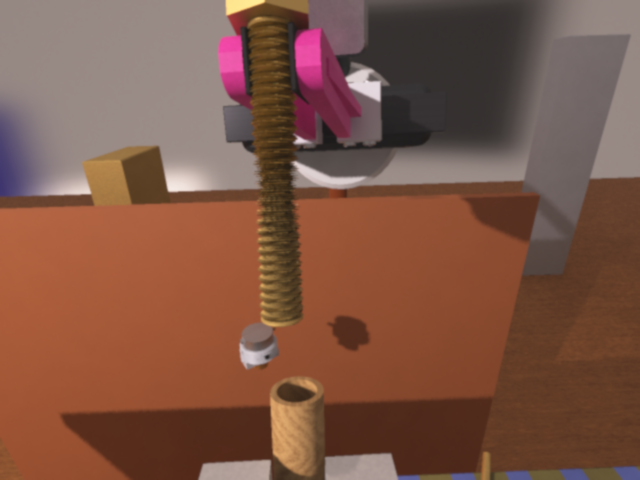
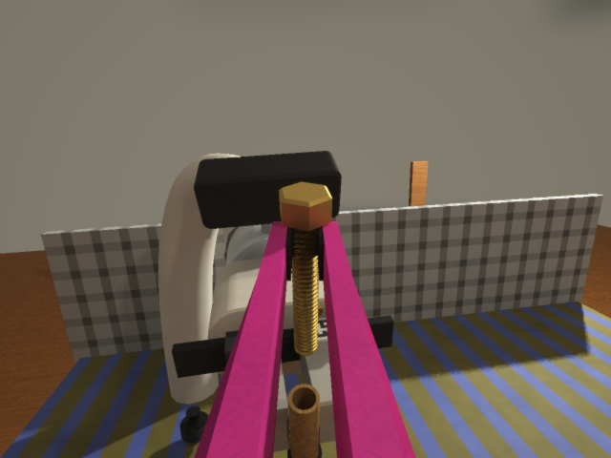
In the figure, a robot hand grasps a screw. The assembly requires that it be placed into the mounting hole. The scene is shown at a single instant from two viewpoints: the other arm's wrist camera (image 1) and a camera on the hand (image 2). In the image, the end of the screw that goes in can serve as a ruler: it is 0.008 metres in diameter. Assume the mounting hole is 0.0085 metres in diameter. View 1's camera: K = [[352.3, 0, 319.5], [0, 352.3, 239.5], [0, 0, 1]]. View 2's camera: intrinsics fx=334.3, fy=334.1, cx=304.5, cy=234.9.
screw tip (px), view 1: [282, 319]
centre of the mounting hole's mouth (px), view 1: [297, 390]
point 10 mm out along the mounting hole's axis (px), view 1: [295, 345]
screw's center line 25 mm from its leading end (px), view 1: [276, 180]
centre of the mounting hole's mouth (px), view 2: [304, 398]
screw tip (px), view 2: [305, 347]
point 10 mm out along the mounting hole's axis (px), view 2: [303, 380]
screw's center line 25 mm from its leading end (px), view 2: [305, 290]
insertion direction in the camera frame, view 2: [0.01, 0.85, 0.52]
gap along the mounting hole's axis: 18.1 mm
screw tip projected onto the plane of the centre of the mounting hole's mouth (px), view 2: [306, 380]
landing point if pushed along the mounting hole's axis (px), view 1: [286, 410]
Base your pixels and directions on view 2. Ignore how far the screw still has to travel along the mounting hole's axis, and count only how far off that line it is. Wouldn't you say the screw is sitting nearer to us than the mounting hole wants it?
No
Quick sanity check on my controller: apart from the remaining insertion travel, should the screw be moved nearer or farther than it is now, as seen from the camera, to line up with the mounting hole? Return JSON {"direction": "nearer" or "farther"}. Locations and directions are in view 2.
{"direction": "nearer"}
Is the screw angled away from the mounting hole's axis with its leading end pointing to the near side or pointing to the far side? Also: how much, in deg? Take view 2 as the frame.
0°
